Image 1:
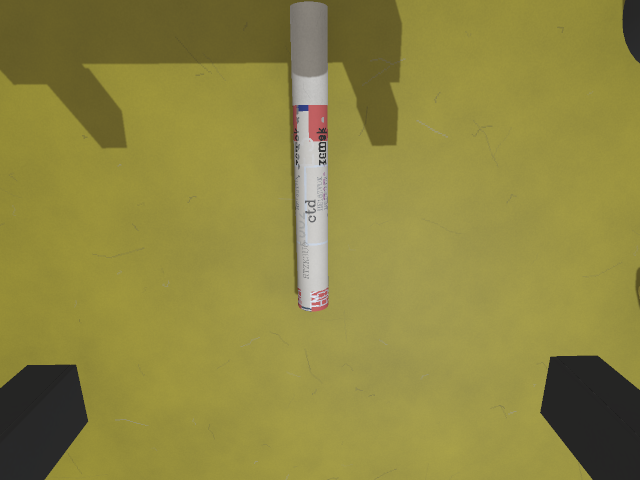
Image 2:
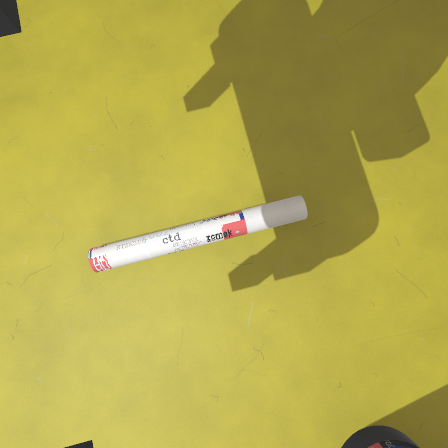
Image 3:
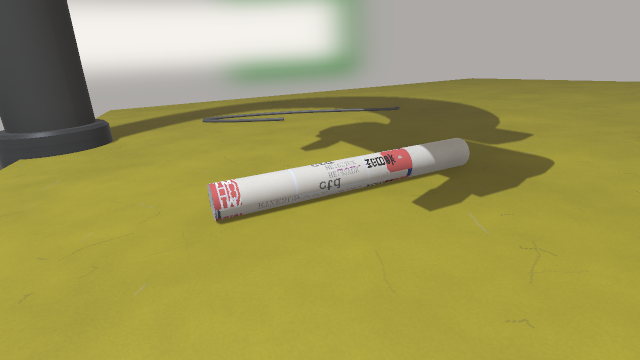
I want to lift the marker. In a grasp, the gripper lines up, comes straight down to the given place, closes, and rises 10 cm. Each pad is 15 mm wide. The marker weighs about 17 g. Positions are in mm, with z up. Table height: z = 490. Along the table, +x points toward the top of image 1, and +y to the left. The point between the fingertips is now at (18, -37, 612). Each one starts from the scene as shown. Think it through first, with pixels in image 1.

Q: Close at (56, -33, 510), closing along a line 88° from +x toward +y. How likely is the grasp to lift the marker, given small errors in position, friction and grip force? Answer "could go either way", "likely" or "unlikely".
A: Open fingertips: (186, 165) and (422, 173)
Their height above the table: 20 mm
Way in: clear.
Between the pads: nothing. They close 4 mm short of it.
Answer: unlikely

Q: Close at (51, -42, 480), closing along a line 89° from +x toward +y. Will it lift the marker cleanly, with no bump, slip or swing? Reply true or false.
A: Open fingertips: (222, 171) and (424, 175)
Their height above the table: -10 mm
Way in: a finger hits the table at (432, 162).
Answer: false

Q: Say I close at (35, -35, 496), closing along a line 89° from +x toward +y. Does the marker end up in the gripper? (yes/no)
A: Open fingertips: (203, 207) and (416, 210)
Their height above the table: 6 mm
Way in: clear.
The fingers overlap it by 10 mm from their tips.
Width at the pads: 15 mm
Once gripped, the pads press on it head-on.
Weight: about 17 g
Center of mass: (311, 170), 19 mm horizontally from the middle of where it's gripped
The pads can hold that.
Answer: yes

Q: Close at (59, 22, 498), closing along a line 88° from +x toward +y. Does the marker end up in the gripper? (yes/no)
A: Open fingertips: (76, 157) and (301, 165)
Their height above the table: 8 mm
Way in: a finger hits the marker at (311, 183).
Answer: no

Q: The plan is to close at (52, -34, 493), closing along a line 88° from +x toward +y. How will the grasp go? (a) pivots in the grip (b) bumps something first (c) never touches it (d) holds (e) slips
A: Open fingertips: (199, 170) and (413, 177)
Their height above the table: 3 mm
Way in: clear.
The fingers overlap it by 13 mm from their tips.
Width at the pads: 16 mm
Once gripped, the pads press on it head-on.
Weight: about 17 g
Center of mass: (311, 170), 2 mm horizontally from the middle of where it's gripped
The pads can hold that.
Answer: d

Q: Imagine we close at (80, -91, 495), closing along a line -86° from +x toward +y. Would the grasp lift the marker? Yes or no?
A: Open fingertips: (315, 122) and (540, 105)
Their height above the table: 5 mm
Way in: a finger hits the marker at (310, 105).
Answer: No
